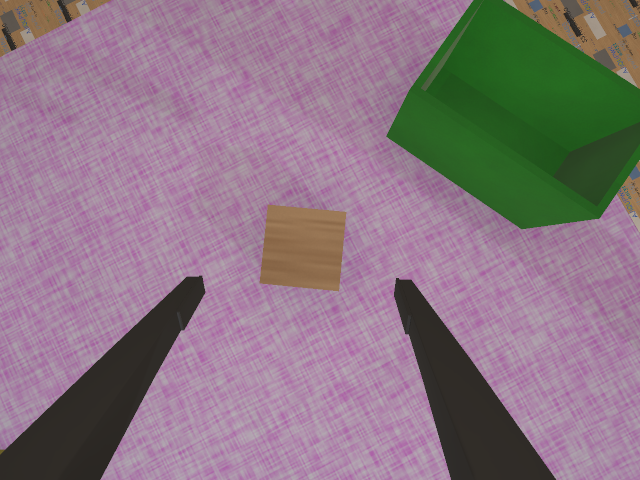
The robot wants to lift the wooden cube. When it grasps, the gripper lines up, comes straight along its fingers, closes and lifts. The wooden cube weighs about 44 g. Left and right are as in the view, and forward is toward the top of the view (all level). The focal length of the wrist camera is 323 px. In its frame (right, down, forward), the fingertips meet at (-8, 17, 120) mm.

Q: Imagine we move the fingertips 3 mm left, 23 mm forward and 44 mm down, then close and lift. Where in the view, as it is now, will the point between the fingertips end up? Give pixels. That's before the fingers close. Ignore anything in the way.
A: (300, 231)

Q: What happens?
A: The fingers miss it, and close on air.
